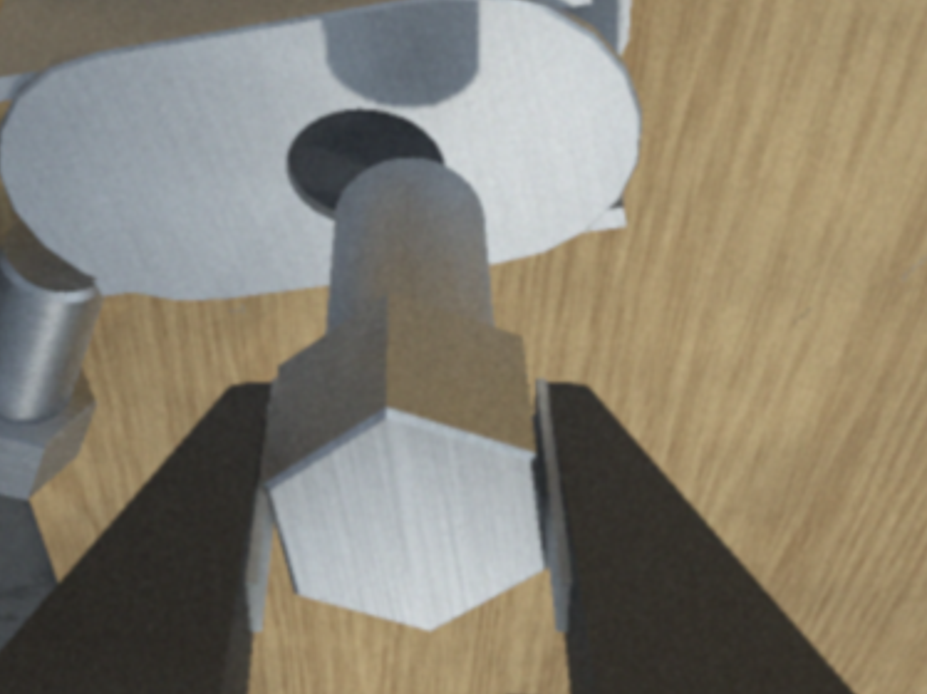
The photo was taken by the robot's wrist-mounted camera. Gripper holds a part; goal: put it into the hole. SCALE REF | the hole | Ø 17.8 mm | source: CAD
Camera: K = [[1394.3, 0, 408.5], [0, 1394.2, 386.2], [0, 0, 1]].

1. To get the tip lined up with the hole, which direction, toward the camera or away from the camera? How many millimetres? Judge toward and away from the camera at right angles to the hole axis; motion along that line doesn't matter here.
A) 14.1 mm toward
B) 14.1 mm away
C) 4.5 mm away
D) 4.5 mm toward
C
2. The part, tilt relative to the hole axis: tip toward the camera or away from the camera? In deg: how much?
Away, 14°
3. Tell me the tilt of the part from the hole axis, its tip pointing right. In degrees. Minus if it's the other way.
-1
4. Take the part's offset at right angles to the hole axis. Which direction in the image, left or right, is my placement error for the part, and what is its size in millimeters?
Right, 5.1 mm
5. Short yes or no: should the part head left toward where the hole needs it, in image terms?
Yes
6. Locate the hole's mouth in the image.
(365, 170)
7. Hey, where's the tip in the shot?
(409, 220)
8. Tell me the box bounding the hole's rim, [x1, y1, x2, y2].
[286, 108, 445, 227]
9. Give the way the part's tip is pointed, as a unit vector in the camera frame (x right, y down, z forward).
[0.00, -0.61, 0.79]
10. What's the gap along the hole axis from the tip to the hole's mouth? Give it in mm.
11.8 mm
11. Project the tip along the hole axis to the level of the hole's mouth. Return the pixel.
(414, 143)
